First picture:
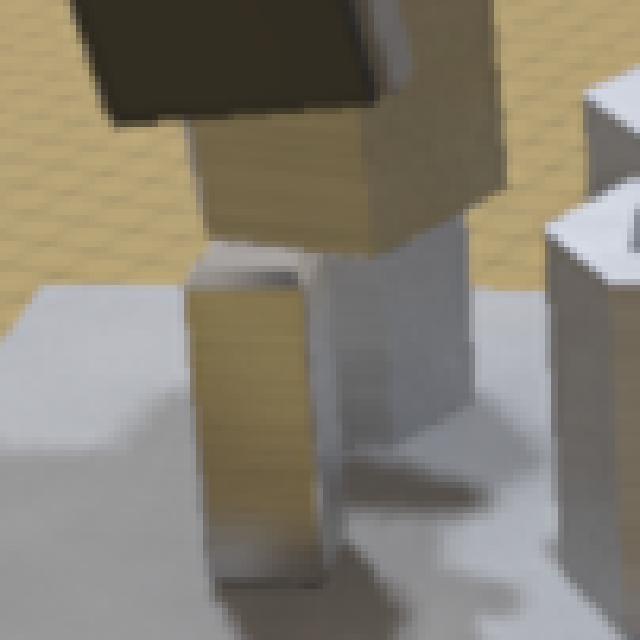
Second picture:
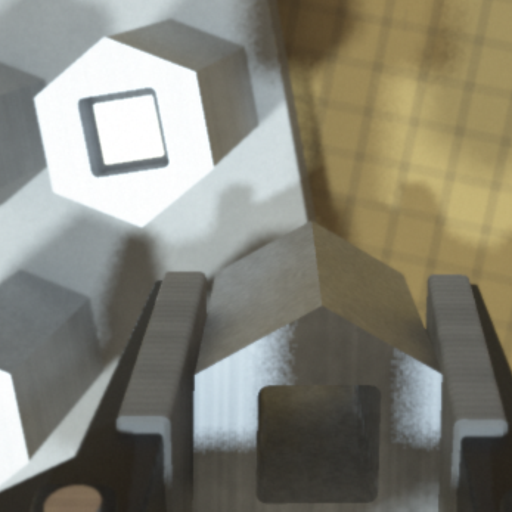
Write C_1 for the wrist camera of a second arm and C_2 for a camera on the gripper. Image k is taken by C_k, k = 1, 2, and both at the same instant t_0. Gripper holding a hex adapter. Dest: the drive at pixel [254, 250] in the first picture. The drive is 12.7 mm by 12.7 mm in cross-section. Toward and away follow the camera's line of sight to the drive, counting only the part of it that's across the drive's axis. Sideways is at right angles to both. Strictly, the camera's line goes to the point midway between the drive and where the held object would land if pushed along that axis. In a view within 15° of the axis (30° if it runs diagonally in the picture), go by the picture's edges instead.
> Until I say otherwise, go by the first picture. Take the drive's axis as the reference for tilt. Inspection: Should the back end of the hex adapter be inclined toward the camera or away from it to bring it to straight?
The back end should be inclined 10° away from the camera.

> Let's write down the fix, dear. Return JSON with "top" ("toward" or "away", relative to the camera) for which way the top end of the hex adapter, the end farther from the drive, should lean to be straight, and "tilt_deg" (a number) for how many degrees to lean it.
{"top": "away", "tilt_deg": 10}

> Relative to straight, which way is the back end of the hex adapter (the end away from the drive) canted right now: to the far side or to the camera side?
Camera side

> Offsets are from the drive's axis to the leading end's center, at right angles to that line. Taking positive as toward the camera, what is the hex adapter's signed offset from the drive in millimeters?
+29.8 mm

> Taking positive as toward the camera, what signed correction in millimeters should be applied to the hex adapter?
-29.8 mm

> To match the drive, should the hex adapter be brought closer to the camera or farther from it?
Farther

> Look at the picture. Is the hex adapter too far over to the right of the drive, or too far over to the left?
right

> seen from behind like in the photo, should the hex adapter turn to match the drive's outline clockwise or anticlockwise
anticlockwise

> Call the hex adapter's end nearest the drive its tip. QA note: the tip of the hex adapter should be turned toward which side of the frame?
Left
